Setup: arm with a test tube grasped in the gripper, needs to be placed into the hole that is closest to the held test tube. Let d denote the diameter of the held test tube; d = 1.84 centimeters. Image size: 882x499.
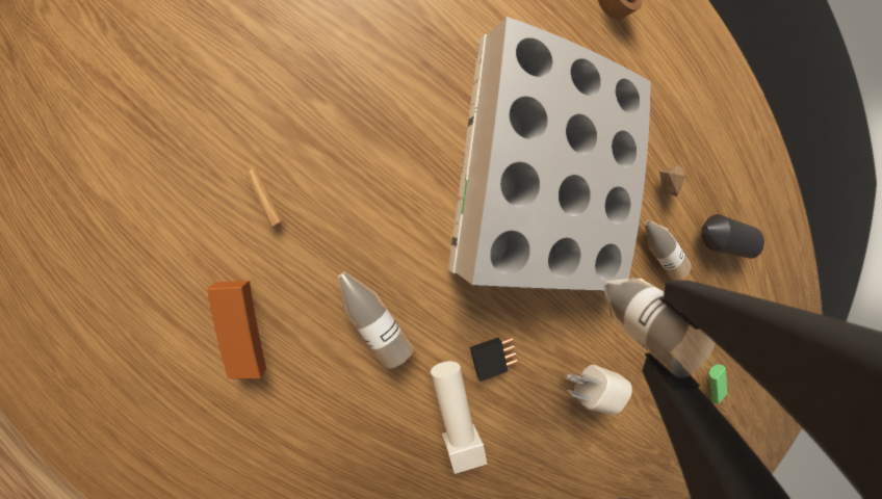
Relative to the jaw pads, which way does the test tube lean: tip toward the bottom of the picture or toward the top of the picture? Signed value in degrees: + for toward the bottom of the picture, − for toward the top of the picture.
0
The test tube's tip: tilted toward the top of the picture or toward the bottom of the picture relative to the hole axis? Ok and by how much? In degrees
Up, 8°
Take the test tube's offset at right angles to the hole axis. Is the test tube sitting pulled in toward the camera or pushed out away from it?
Pulled in toward the camera, 2.8 mm.
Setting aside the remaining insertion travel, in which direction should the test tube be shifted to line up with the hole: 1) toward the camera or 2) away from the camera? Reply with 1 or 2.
2
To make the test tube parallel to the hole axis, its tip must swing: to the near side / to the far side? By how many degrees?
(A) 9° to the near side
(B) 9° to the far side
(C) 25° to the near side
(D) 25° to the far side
A
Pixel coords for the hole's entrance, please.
x=565, y=257
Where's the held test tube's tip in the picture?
x=608, y=286
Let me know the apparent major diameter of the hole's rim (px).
41 px
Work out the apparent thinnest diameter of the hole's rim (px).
32 px
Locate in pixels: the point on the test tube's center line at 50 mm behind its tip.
x=689, y=346
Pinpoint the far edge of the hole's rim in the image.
x=579, y=263
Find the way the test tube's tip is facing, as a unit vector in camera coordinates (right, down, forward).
[-0.09, -0.26, 0.96]
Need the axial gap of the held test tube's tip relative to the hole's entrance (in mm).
37.0 mm
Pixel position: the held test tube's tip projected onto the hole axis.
x=616, y=275
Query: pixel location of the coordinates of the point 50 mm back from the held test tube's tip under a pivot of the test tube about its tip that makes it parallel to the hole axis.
x=711, y=328
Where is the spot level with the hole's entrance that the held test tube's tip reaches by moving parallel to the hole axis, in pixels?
x=557, y=266
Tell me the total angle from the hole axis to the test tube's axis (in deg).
12°
